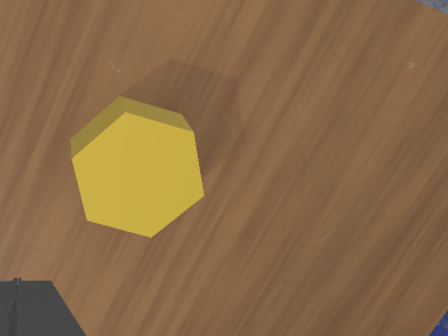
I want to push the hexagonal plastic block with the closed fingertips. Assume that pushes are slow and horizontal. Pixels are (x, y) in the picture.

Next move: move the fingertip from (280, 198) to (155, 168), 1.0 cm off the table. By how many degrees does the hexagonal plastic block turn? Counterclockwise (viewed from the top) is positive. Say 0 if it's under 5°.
0
